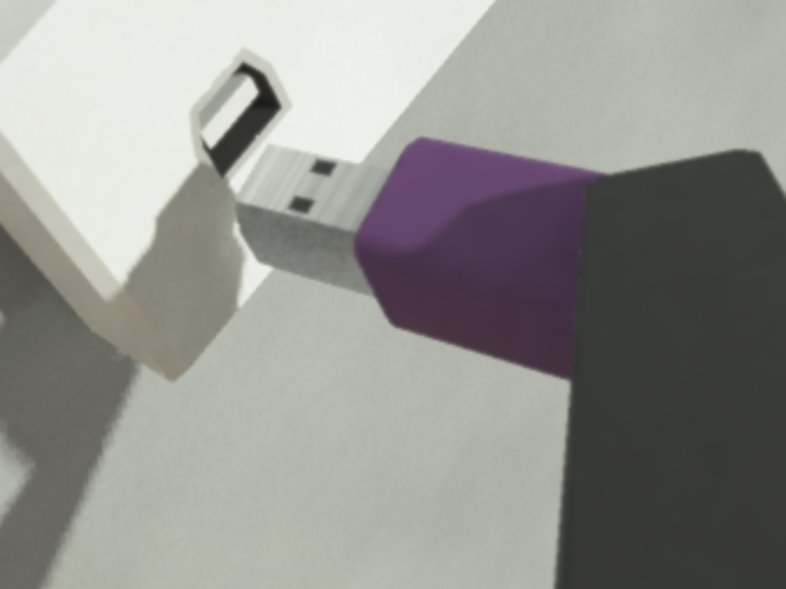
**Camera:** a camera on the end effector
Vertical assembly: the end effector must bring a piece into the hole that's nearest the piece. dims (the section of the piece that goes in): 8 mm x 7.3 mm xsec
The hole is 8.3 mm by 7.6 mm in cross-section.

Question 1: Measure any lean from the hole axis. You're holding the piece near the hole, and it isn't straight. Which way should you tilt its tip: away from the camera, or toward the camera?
away
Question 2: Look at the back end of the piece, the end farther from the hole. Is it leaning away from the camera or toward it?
Away
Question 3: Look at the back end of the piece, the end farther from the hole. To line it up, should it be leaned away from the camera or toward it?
Toward it
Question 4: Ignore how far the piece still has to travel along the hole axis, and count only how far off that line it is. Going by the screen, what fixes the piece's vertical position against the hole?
Bring it higher
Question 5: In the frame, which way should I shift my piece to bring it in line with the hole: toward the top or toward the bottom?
top
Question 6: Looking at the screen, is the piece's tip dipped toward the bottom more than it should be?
Yes
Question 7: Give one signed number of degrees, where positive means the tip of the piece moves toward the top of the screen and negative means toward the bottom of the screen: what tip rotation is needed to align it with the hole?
9
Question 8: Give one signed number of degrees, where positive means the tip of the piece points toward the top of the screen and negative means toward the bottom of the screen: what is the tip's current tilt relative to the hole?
-9
